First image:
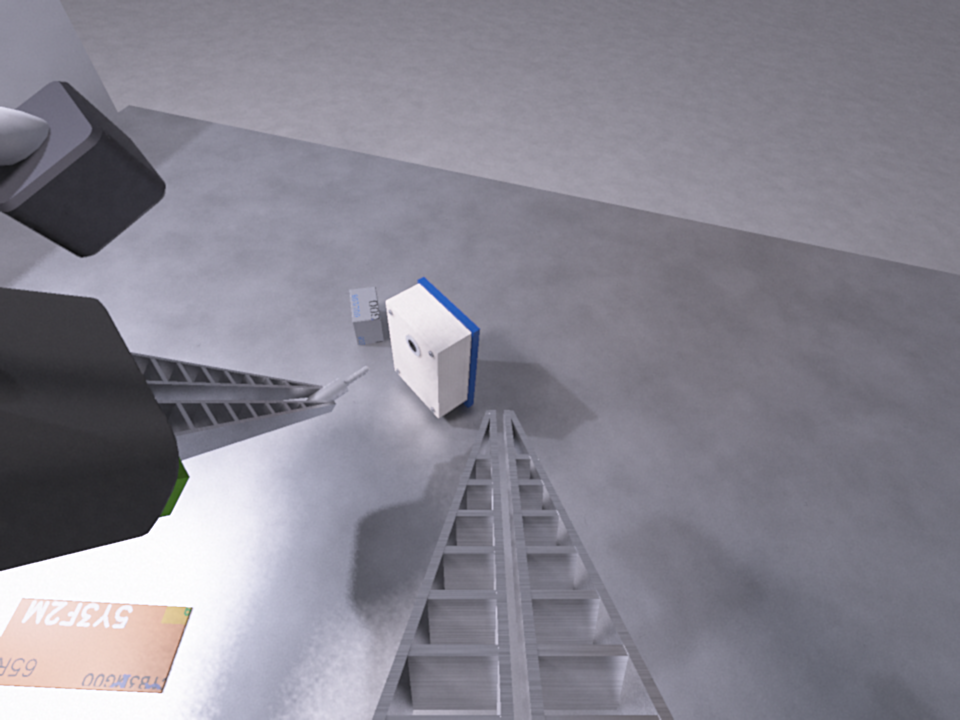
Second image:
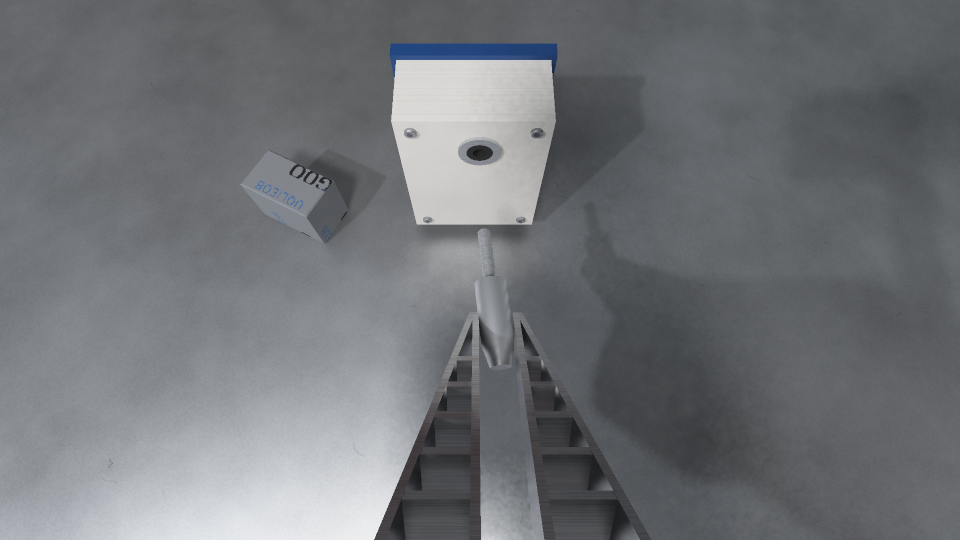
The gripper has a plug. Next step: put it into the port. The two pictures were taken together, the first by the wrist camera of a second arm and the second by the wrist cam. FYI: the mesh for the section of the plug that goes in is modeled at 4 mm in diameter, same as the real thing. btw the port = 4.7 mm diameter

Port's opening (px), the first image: (412, 345)
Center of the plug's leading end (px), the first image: (368, 368)
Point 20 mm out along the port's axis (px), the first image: (385, 361)
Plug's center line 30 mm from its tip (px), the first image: (325, 396)
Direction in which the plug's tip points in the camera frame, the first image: [0.69, -0.52, 0.51]
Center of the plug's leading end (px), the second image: (483, 230)
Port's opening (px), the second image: (479, 153)
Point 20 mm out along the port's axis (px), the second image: (479, 203)
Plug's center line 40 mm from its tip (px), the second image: (499, 353)
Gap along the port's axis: 32 mm
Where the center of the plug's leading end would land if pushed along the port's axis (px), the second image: (483, 145)
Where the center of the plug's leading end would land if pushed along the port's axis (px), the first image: (413, 342)
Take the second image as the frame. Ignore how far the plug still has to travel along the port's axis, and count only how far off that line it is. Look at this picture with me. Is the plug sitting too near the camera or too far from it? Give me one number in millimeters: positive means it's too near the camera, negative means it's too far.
+5 mm
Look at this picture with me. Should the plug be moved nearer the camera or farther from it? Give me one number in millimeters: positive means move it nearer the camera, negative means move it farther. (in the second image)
-5 mm
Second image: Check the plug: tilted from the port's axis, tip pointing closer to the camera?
No
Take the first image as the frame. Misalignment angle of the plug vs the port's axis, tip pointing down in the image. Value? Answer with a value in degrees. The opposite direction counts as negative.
-3
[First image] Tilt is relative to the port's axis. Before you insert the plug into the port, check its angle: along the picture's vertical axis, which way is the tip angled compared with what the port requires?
Up
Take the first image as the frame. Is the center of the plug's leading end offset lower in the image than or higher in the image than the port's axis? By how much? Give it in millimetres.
Higher, 2 mm
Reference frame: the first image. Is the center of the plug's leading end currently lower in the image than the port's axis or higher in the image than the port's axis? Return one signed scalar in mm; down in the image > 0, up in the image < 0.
-2
